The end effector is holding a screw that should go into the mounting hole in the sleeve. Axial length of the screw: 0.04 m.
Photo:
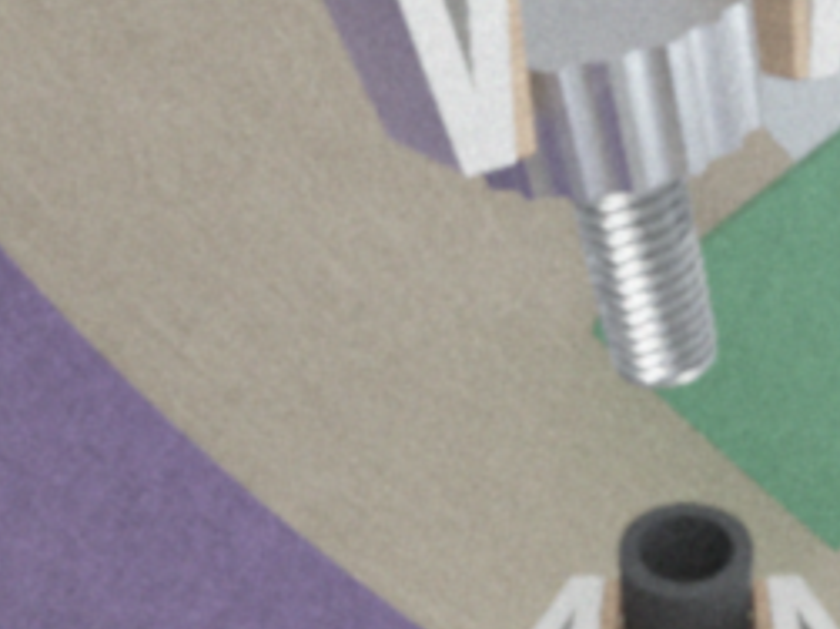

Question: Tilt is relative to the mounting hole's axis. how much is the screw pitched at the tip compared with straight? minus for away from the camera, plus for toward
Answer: -5°
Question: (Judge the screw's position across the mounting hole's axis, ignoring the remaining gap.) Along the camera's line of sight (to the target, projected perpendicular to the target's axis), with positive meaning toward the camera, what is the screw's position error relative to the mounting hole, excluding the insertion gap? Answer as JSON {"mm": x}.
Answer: {"mm": -2.8}
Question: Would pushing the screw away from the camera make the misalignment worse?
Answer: Yes
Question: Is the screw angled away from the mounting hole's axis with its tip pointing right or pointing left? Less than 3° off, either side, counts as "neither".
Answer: Right
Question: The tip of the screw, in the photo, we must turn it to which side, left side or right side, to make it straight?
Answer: left
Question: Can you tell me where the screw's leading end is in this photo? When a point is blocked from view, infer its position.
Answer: [665, 355]
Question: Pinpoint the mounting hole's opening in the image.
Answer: [685, 547]
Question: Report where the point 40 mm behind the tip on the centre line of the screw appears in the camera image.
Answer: [591, 12]
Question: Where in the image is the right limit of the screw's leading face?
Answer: [716, 348]
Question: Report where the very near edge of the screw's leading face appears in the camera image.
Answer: [665, 389]
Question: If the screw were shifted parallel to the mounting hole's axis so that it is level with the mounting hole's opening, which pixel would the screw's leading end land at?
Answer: [668, 532]
